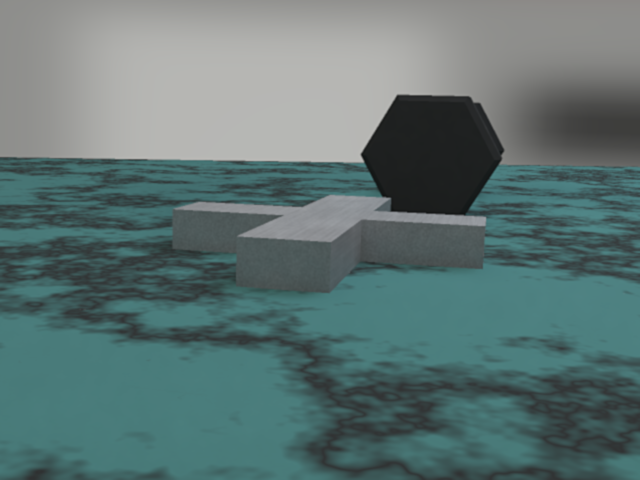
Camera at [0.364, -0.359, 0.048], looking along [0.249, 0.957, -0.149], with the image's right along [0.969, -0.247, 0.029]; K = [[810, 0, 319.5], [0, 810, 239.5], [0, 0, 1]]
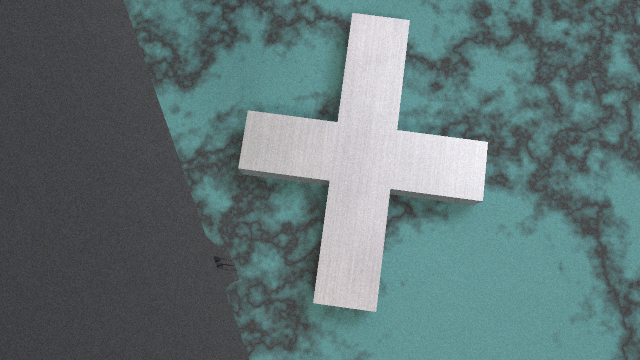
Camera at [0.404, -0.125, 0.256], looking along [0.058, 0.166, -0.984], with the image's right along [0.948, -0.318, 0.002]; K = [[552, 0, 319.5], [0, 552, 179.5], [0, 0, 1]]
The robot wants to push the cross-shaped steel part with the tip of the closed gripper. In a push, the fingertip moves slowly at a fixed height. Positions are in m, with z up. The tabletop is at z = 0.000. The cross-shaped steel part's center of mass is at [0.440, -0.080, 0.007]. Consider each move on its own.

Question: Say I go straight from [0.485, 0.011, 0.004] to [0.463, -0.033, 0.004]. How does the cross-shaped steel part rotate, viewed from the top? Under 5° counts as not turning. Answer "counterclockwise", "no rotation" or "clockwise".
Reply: no rotation

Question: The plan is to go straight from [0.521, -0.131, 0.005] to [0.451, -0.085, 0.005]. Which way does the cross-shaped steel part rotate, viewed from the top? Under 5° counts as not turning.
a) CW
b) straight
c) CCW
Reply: b

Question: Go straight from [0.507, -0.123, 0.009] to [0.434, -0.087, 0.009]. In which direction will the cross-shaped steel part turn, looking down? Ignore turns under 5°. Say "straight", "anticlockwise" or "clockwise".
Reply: clockwise

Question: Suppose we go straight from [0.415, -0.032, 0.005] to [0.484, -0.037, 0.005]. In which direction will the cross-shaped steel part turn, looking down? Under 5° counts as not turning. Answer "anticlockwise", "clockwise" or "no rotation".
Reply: clockwise

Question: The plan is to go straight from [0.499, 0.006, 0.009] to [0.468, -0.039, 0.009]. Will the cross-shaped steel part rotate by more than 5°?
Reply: No

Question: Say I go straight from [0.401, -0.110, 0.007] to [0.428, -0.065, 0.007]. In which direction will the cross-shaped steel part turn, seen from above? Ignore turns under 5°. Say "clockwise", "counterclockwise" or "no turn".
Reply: clockwise

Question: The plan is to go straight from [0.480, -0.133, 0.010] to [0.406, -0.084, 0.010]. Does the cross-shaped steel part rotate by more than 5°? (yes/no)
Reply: yes

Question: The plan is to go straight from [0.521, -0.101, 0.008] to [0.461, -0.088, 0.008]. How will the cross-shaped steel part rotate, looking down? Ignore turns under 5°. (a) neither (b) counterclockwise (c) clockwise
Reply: a

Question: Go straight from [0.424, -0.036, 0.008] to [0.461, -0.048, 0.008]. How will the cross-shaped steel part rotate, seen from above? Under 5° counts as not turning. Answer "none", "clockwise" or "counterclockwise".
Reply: clockwise

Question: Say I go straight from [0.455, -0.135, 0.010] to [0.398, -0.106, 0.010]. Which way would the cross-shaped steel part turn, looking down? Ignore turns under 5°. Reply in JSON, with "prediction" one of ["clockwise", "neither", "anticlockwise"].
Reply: {"prediction": "clockwise"}

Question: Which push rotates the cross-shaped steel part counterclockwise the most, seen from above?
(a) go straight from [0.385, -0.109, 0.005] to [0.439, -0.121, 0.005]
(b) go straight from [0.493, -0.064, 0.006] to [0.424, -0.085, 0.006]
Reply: (a)
